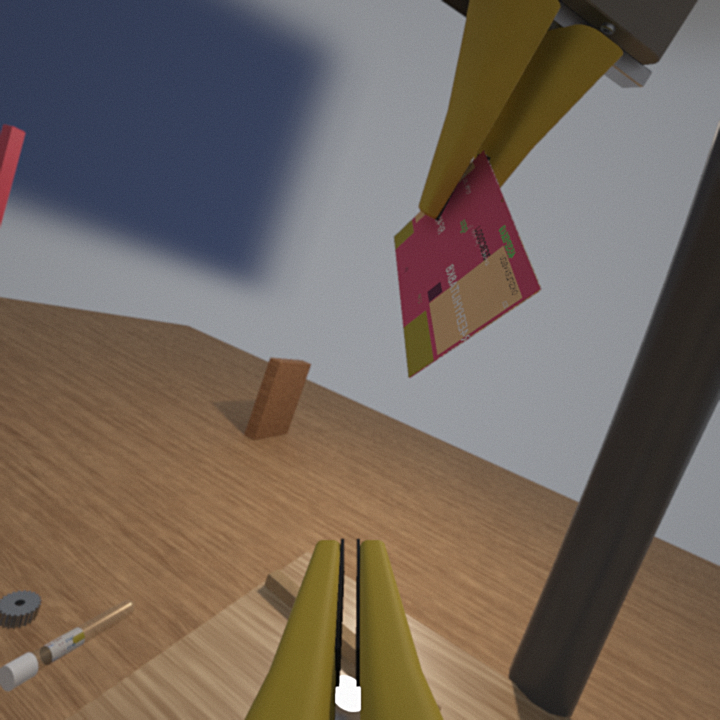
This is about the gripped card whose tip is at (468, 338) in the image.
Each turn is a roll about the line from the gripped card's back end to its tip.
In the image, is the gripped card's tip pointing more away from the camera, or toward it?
toward
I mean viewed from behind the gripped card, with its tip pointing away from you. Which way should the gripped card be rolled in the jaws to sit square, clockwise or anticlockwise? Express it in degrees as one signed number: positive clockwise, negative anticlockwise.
13
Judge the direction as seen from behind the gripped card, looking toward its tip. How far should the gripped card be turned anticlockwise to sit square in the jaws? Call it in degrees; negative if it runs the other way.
-13
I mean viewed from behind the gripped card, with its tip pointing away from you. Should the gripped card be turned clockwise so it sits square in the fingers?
yes
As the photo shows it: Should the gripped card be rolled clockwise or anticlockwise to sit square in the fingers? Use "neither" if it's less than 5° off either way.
anticlockwise
